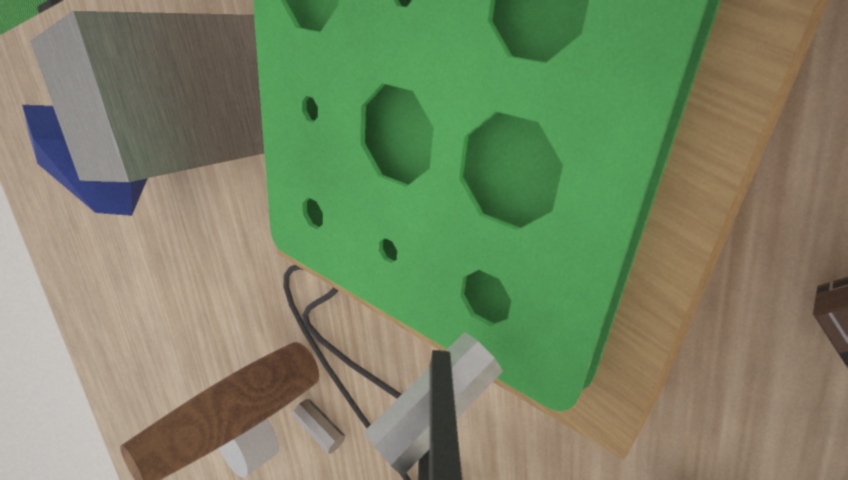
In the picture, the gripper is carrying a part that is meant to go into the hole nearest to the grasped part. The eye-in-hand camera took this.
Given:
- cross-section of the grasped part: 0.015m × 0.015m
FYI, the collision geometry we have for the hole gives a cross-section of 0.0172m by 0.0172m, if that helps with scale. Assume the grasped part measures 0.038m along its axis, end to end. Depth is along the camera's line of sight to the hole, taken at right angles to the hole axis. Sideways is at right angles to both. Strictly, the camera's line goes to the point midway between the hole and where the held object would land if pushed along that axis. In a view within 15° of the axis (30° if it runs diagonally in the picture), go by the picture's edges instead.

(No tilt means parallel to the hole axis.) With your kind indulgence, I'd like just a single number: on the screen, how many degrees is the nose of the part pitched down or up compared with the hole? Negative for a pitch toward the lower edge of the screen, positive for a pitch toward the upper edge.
+6°
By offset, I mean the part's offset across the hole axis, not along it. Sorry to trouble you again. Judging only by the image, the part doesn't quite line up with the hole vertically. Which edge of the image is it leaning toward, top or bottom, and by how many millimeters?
Bottom, 12 mm
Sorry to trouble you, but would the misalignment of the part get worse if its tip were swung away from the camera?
No
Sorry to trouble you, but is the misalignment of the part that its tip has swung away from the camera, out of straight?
No
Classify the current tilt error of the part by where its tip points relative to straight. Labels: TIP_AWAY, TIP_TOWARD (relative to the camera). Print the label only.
TIP_TOWARD
